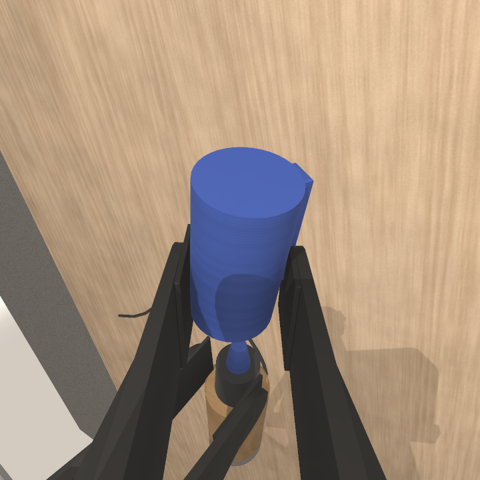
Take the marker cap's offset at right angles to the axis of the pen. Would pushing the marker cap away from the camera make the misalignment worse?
No
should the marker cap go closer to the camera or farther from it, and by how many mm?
farther from the camera, 4 mm
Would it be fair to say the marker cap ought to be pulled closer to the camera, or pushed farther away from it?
pushed
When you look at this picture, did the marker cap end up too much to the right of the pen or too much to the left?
left
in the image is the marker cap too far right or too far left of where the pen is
too far left
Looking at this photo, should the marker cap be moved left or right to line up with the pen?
It should be moved right.
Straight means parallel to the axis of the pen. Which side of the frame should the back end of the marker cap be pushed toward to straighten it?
Left
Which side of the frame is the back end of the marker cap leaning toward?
Right
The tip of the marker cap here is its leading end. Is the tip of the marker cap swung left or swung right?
It's swung left.
